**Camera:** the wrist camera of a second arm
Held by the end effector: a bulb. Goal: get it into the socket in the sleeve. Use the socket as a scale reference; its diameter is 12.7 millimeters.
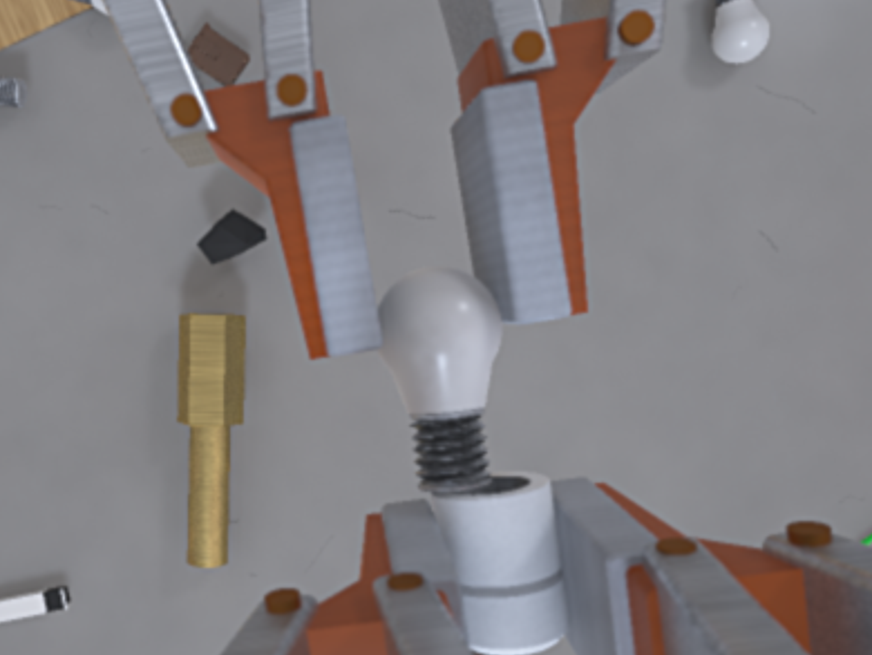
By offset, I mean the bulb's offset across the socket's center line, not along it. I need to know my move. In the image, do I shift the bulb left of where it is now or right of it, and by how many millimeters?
Right of it, 5.3 mm
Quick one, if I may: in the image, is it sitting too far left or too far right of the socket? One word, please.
left
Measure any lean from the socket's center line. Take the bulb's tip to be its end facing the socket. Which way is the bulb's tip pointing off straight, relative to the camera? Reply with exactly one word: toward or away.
toward
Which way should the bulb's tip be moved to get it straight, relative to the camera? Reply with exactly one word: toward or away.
away
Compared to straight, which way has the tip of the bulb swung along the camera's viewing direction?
Toward the camera
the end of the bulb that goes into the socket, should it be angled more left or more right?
right
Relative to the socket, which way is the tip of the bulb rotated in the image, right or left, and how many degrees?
Left, 2 degrees
